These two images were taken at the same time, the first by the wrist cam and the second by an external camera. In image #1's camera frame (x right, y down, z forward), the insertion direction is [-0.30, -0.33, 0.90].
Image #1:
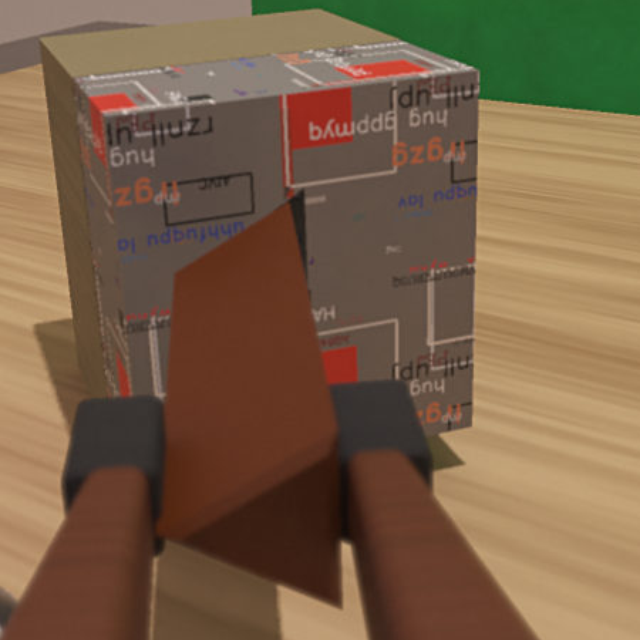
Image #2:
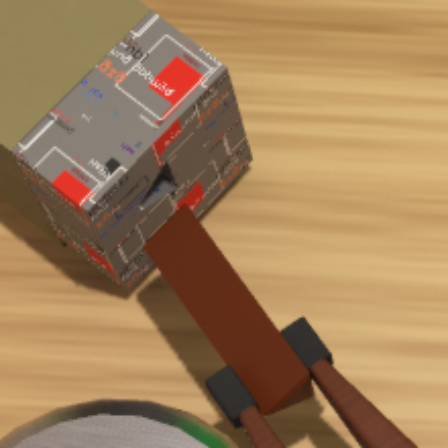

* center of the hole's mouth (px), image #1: (271, 253)
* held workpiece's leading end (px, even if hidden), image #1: (252, 265)
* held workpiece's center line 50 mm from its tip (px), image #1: (267, 418)
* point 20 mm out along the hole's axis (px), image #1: (311, 294)
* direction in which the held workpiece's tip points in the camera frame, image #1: [-0.04, -0.37, 0.93]
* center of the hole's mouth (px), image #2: (159, 188)
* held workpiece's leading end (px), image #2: (172, 224)
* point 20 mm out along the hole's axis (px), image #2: (204, 222)
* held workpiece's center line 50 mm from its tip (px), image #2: (257, 340)
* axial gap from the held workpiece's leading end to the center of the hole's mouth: 14.0 mm
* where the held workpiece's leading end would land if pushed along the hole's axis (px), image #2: (141, 199)
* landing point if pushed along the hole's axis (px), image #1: (228, 238)
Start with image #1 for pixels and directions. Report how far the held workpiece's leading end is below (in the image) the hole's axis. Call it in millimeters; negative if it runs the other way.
-3.7
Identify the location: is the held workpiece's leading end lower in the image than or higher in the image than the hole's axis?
higher
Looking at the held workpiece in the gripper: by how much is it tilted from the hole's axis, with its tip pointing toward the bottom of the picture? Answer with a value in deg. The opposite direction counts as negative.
-1
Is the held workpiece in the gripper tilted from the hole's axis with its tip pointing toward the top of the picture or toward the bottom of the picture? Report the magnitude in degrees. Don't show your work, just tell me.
up, 1°
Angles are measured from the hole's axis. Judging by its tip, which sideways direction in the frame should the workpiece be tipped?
Left
